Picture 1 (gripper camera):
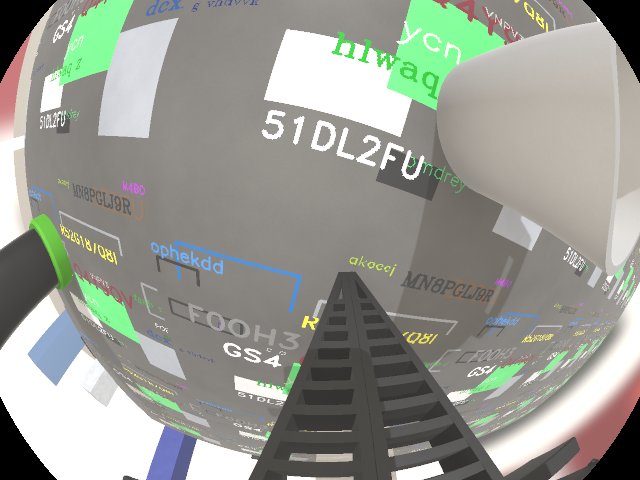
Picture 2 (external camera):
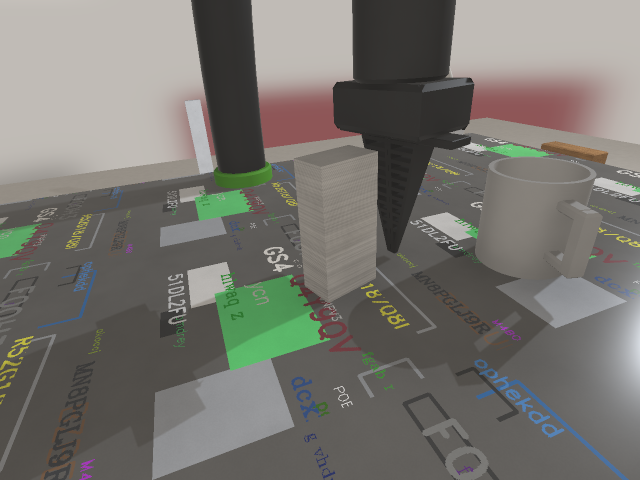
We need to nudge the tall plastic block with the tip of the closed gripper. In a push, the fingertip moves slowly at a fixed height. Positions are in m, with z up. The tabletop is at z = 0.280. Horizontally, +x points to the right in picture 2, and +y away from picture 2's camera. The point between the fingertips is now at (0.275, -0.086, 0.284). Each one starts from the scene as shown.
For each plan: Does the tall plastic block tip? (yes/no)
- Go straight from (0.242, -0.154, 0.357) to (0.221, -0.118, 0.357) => yes
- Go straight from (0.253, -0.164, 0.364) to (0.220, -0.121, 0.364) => yes
